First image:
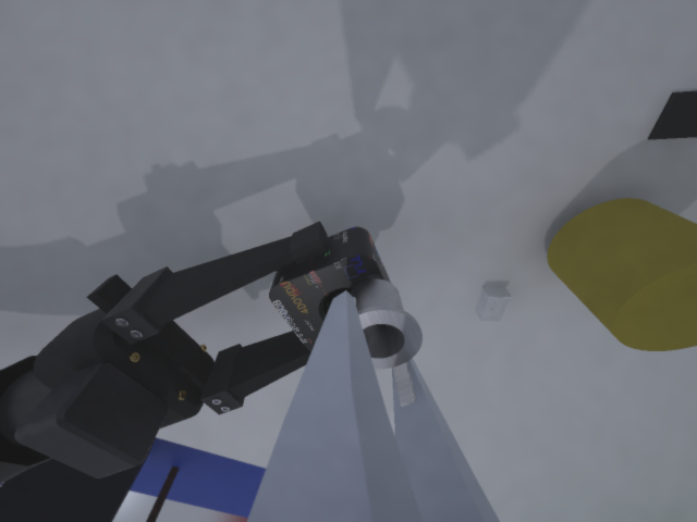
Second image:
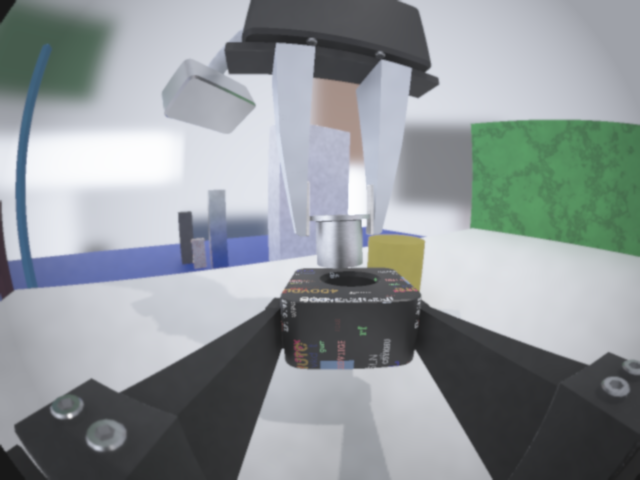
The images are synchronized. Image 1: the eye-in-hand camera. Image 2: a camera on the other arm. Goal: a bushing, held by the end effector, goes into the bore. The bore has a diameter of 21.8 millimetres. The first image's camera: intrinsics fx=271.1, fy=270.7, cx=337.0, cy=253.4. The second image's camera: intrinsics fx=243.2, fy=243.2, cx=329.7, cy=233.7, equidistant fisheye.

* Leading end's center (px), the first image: x=374, y=300
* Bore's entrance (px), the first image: x=347, y=310
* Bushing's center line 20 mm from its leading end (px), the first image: x=379, y=336
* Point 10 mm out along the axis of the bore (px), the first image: x=348, y=326
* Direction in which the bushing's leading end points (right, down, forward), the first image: [0.02, -0.50, 0.87]
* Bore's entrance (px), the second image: x=350, y=278
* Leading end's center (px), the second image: x=340, y=263
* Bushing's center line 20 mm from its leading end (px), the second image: x=338, y=220
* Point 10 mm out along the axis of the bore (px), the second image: x=350, y=254
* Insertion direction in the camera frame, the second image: [0.00, 1.00, 0.08]
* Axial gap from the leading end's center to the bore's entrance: 3.7 mm
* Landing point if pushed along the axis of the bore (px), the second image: x=339, y=270
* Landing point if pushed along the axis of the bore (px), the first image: x=373, y=294
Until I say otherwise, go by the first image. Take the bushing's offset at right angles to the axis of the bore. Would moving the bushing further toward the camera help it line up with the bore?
No
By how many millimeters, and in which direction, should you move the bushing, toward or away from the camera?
7.7 mm away from the camera
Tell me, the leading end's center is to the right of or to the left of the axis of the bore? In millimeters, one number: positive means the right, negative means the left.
12.0
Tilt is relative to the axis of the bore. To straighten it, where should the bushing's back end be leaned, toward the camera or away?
It should be leaned away from the camera.
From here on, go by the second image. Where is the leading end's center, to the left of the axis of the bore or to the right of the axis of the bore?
Left
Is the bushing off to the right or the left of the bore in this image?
The left
